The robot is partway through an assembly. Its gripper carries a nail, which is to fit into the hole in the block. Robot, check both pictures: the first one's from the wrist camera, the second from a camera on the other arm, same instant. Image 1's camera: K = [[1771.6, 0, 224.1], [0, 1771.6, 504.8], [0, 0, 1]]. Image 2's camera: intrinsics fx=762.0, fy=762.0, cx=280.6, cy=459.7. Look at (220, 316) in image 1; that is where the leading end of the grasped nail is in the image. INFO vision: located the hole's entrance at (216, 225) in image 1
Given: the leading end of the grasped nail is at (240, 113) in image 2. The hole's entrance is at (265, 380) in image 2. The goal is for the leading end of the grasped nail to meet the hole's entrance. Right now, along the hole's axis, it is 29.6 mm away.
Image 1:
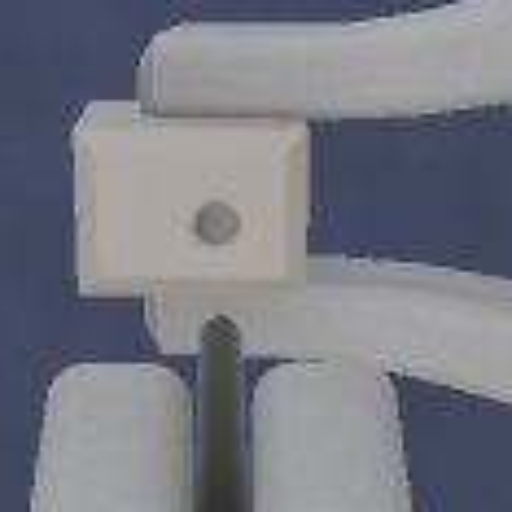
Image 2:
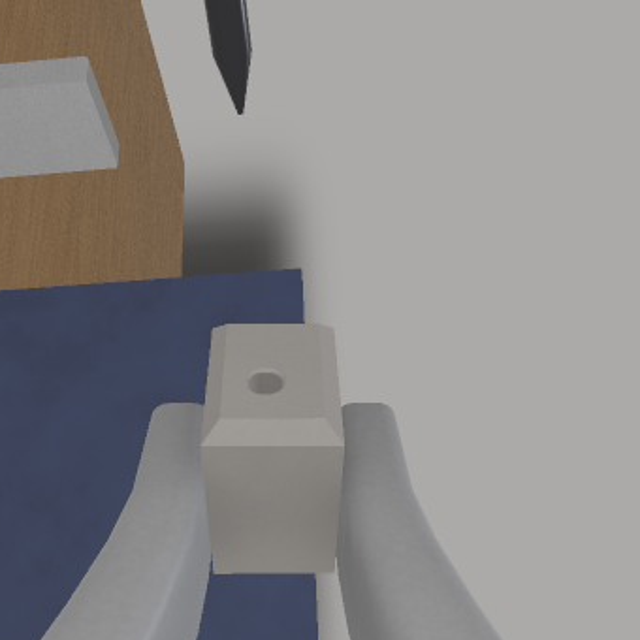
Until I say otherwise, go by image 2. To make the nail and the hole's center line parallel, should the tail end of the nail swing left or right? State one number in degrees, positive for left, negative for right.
-6
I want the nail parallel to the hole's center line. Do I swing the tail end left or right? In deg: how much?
Right, 6°
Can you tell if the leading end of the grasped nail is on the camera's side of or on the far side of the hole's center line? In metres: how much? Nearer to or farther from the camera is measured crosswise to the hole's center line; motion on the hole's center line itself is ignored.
Camera's side, 0.0004 m
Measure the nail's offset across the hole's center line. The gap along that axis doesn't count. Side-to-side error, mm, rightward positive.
-1.7 mm
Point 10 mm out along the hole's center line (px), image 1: (216, 246)
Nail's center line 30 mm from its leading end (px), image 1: (221, 476)
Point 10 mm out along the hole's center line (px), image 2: (263, 305)
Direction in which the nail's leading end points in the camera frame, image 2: [0.10, 0.70, 0.70]
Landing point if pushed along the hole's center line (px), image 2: (250, 383)
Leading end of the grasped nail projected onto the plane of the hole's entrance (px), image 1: (221, 243)
